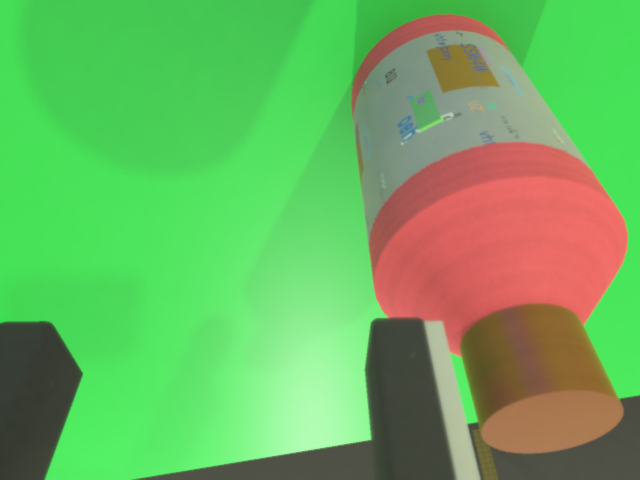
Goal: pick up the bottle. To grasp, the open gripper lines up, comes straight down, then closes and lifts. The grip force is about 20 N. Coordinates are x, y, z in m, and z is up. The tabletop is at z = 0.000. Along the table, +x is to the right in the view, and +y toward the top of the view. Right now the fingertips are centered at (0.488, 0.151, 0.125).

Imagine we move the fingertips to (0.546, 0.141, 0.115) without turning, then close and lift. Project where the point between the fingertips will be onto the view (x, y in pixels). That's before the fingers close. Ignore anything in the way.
(477, 331)

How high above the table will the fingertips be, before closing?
0.115 m

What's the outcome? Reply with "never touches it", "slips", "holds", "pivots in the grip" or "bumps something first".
holds
